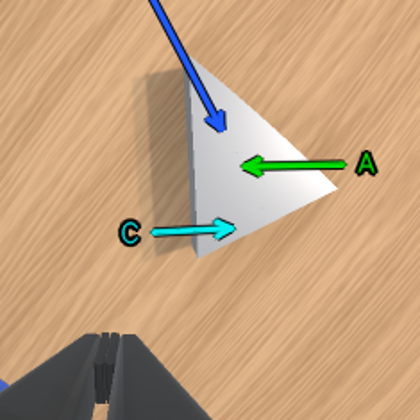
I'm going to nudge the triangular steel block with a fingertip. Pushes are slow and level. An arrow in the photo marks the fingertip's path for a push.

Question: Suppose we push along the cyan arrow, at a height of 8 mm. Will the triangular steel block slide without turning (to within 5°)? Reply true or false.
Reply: false
